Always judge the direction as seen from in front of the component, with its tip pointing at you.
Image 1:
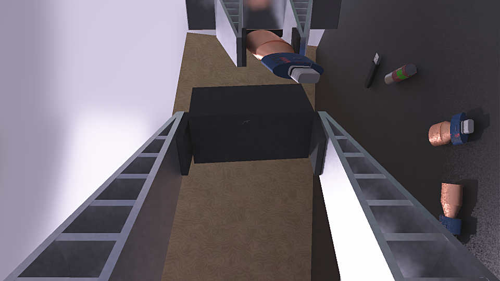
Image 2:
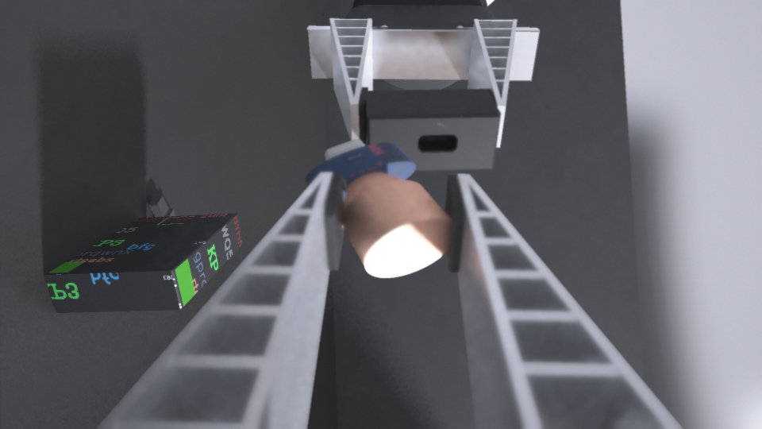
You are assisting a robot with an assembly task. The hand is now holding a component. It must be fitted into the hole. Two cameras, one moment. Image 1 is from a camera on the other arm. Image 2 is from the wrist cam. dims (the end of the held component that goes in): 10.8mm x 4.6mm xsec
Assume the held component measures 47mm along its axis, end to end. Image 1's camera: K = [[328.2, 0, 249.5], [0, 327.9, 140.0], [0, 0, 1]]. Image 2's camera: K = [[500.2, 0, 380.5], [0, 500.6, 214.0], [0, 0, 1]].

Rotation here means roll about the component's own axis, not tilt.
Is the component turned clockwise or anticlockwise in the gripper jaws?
clockwise

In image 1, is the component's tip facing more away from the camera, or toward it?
toward

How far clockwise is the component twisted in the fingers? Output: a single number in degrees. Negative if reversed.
+11
